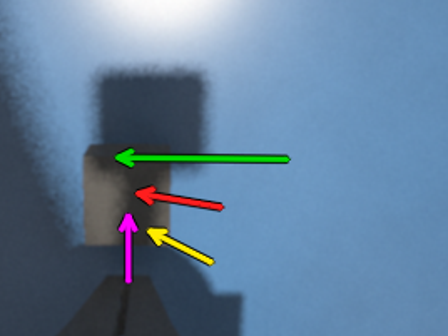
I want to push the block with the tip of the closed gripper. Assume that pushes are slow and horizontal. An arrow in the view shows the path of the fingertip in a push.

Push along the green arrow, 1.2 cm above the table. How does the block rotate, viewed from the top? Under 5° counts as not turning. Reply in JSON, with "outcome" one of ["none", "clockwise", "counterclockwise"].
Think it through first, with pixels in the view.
The push goes from (286, 159) to (118, 157).
In the view, it goes mostly left.
The center of mass is at (128, 192). Projected to the push's height, it's at (127, 197).
The push's line passes above the center of mass.
Pushing left, above the center of mass, turns it counterclockwise.
Answer: {"outcome": "counterclockwise"}
